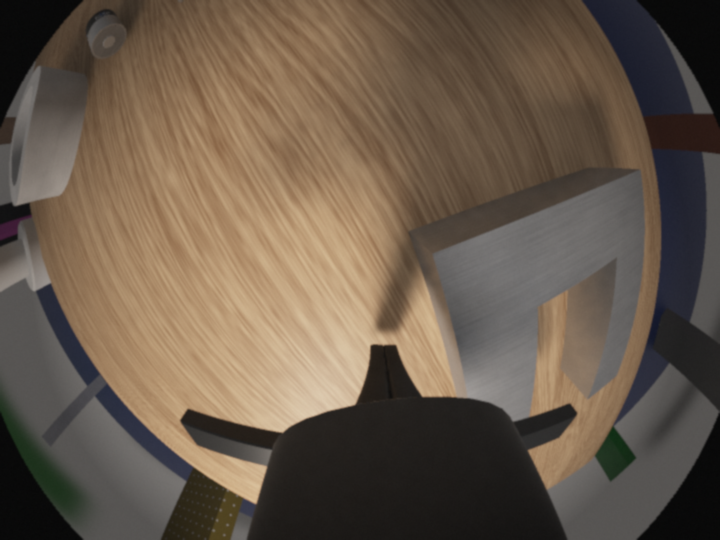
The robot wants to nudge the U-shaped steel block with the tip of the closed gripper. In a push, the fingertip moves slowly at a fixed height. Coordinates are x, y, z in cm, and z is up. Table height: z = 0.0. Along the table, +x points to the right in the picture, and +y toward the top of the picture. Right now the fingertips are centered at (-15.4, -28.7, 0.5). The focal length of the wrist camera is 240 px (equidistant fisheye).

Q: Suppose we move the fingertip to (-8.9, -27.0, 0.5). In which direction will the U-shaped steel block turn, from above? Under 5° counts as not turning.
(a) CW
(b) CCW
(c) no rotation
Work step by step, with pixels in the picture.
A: The push goes from (383, 347) to (523, 306).
In the picture, it goes mostly right.
The center of mass is at (556, 313). Projected to the push's height, it's at (541, 302).
The push's line passes through the center of mass.
Pushing right, through the center of mass, slides it with almost no turn.
Answer: c

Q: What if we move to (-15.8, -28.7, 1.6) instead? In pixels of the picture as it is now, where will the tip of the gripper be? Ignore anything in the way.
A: (375, 365)

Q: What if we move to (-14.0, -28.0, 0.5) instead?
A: (417, 332)

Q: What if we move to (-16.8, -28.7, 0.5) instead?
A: (349, 347)

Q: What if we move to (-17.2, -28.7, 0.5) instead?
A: (339, 347)
